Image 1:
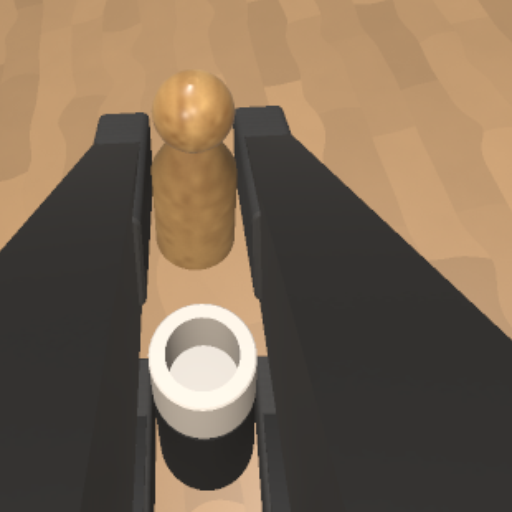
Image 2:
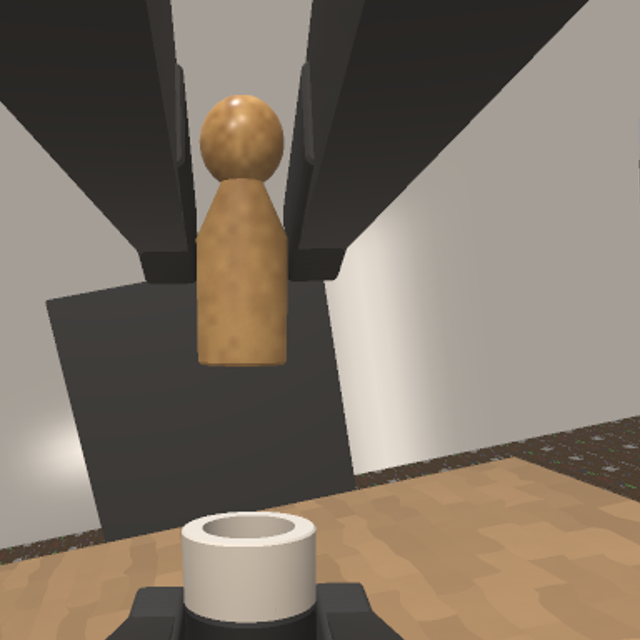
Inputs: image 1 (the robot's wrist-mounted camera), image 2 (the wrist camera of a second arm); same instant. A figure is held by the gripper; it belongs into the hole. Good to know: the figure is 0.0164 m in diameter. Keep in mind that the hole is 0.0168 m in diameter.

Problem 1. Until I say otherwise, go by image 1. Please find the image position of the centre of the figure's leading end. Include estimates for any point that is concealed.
x=195, y=236
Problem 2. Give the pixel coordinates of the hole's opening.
x=202, y=353
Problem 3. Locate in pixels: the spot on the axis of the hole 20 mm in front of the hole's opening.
x=199, y=303
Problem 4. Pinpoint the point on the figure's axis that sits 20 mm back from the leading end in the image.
x=194, y=174
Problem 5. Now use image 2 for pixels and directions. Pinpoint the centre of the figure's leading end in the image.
x=242, y=364
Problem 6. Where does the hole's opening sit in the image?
x=248, y=526
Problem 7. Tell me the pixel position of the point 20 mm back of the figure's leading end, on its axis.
x=242, y=250
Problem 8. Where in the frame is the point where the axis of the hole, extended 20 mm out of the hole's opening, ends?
x=246, y=414
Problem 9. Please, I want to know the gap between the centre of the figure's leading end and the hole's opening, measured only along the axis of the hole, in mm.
28
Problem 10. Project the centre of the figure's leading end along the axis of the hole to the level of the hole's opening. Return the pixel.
x=245, y=513
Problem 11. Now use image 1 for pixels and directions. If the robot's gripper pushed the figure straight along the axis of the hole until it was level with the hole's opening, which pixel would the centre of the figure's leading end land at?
x=199, y=310
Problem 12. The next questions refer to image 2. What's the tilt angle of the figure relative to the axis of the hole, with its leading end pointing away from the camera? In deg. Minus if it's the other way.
2
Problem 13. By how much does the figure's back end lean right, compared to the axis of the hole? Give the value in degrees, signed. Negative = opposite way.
1
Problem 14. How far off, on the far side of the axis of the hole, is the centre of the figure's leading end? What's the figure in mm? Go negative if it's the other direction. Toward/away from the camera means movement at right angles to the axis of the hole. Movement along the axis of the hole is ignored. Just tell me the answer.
10
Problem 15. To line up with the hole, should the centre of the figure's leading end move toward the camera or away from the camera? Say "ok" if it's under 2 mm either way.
toward
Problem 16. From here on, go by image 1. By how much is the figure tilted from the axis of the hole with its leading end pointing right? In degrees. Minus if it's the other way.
-1
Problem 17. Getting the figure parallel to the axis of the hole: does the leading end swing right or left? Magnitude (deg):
1° right
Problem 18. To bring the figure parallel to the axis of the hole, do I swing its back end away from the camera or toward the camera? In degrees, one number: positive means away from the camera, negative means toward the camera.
2
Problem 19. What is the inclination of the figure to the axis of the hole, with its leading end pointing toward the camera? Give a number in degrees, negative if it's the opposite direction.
-2
